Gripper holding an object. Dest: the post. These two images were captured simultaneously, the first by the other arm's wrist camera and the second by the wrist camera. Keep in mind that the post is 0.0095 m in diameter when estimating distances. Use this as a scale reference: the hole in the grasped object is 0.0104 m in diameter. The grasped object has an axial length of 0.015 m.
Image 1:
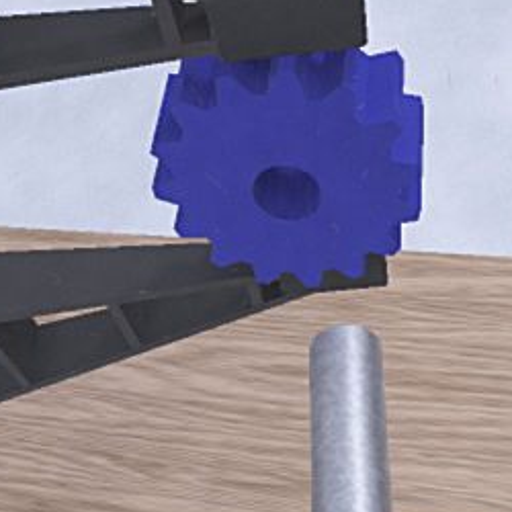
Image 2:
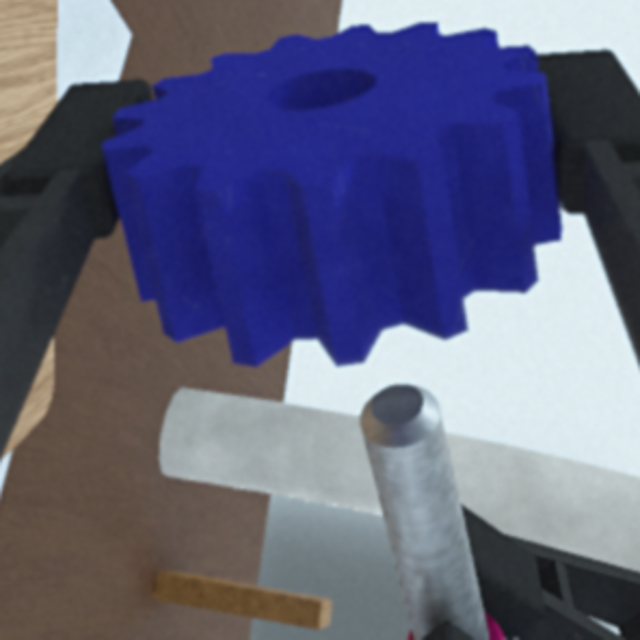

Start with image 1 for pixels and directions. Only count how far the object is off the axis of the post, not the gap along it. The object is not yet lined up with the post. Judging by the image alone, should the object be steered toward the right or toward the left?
Toward the right

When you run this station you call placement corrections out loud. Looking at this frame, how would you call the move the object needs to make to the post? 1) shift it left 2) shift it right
2

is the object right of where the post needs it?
no

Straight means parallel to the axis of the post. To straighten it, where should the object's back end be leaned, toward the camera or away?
It should be leaned away from the camera.

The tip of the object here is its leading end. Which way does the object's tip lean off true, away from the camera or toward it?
Away

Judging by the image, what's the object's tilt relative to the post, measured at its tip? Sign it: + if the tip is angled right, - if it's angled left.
-5.1°

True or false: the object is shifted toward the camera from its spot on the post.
False

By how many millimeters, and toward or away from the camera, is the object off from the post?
1 mm away from the camera.

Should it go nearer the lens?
Yes
